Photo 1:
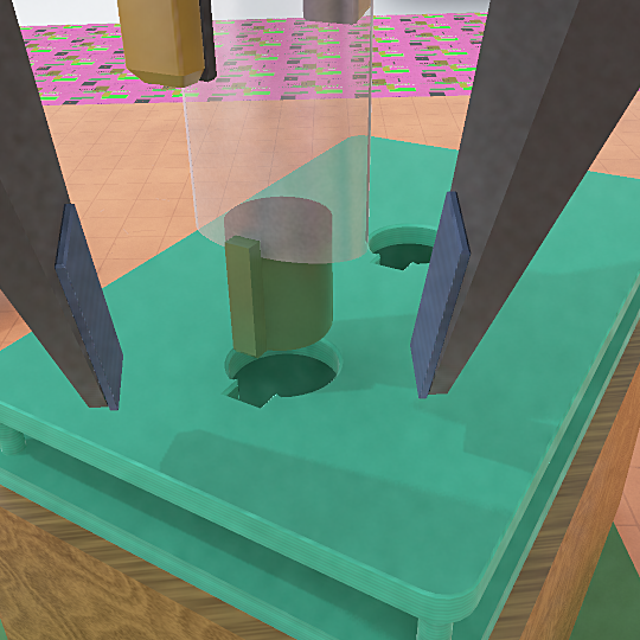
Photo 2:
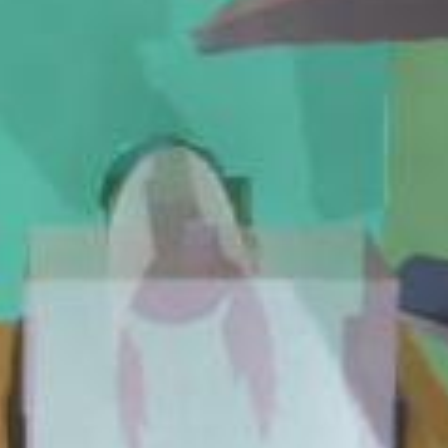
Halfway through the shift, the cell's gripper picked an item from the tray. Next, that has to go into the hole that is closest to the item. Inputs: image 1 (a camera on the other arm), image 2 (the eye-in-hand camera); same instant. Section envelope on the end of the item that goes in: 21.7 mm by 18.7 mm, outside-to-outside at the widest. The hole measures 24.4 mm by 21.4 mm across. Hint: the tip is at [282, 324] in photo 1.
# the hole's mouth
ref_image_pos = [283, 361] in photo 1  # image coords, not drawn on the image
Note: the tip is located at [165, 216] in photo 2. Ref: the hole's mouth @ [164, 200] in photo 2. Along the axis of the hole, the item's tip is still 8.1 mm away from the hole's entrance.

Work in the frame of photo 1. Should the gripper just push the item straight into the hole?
Yes. It's lined up and straight, so push it straight in.
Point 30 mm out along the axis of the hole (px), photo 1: [277, 217]
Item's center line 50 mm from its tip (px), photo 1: [270, 46]
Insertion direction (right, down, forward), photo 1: [0.04, 0.85, 0.53]
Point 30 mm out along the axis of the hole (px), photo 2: [176, 264]
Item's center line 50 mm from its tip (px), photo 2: [188, 344]
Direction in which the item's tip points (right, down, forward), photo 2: [0.02, -0.19, 0.98]
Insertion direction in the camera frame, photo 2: [0.02, -0.19, 0.98]
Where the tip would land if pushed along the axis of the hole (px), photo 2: [162, 201]
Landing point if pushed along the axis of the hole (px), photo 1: [284, 360]
